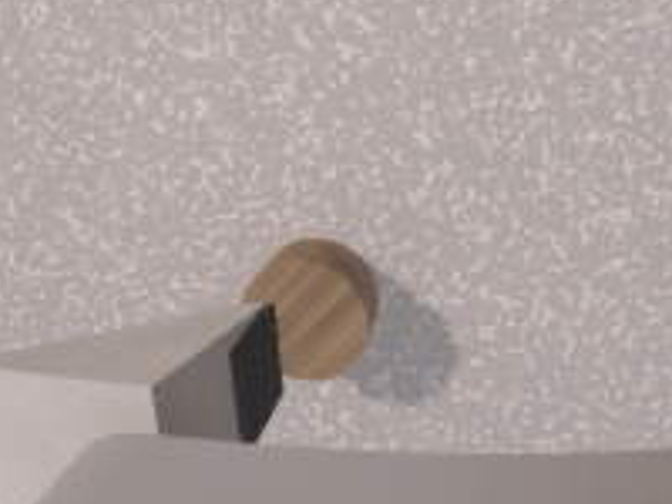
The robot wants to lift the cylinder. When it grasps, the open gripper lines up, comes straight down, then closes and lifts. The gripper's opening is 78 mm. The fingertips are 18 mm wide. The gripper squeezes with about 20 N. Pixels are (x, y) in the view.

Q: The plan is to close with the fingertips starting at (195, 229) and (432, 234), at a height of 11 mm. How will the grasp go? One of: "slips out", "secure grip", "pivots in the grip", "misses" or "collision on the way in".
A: slips out
